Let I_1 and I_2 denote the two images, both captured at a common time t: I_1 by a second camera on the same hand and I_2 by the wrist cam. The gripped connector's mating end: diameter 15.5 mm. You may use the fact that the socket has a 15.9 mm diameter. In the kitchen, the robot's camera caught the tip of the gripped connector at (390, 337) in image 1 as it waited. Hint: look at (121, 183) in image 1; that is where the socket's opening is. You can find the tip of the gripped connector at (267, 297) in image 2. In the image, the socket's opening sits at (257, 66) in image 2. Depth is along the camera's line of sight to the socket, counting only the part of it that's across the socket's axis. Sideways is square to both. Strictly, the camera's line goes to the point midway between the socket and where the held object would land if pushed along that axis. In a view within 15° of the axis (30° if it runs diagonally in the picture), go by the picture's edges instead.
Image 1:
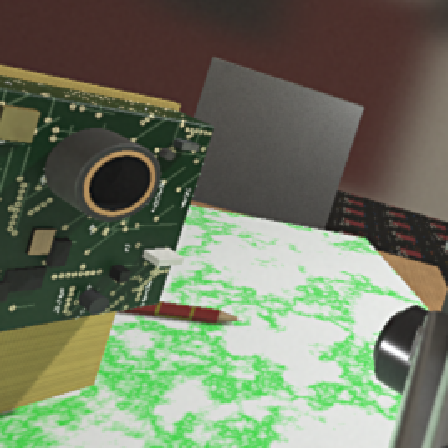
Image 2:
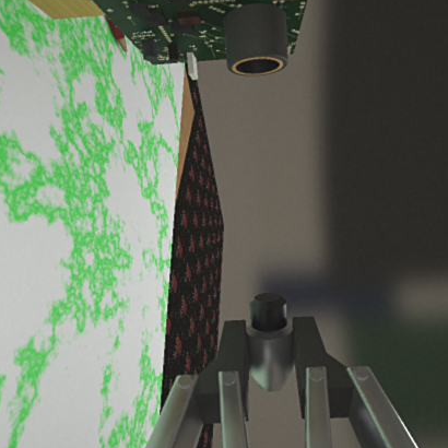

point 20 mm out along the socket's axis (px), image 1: (167, 209)
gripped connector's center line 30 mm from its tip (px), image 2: (271, 363)
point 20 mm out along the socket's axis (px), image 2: (261, 125)
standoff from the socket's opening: 88 mm
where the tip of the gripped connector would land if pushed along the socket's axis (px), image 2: (253, 69)
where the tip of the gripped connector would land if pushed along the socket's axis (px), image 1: (131, 188)
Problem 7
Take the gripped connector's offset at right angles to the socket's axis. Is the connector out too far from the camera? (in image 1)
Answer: Yes
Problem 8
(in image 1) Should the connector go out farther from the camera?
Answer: No
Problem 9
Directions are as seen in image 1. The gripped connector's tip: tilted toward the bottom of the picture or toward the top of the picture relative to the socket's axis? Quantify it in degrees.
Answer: 0.0°
